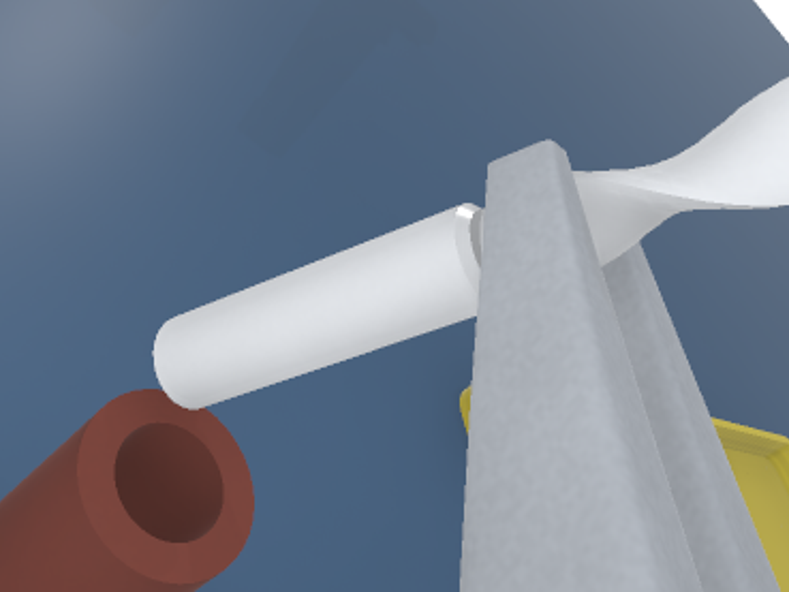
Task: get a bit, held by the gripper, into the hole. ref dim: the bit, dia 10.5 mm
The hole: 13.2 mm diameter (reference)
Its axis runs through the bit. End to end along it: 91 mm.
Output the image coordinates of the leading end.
(182, 364)

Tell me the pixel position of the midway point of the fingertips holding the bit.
(556, 177)

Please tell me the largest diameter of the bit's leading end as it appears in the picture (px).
75 px

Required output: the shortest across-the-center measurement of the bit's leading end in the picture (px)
53 px

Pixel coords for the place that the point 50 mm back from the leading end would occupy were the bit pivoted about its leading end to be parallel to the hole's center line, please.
(490, 87)

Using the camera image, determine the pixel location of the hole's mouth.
(171, 480)

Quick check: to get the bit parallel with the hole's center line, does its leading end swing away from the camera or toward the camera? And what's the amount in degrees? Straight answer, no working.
0 degrees

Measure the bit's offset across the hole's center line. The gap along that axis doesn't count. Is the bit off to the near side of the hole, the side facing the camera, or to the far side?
far

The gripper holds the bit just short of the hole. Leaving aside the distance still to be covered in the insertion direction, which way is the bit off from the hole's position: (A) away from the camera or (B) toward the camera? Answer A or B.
A

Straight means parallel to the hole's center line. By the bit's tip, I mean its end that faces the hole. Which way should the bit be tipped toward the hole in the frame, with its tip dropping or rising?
dropping

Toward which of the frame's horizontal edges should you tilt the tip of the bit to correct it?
Toward the bottom edge

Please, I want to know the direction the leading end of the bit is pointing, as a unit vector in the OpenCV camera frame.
[-0.84, 0.37, 0.41]

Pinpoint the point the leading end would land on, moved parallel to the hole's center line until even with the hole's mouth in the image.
(166, 378)
